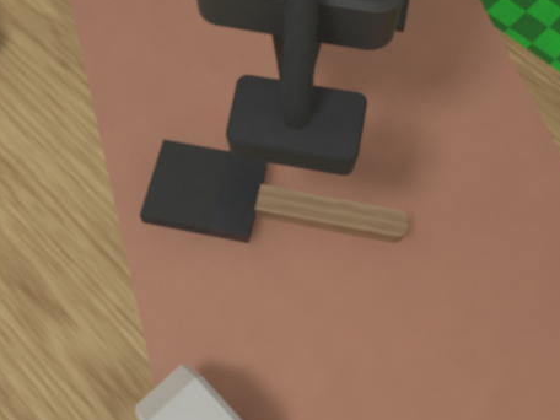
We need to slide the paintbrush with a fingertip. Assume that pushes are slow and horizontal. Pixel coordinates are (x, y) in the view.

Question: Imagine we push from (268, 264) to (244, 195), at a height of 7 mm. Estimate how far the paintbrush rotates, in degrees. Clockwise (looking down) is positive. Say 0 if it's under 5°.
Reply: 0
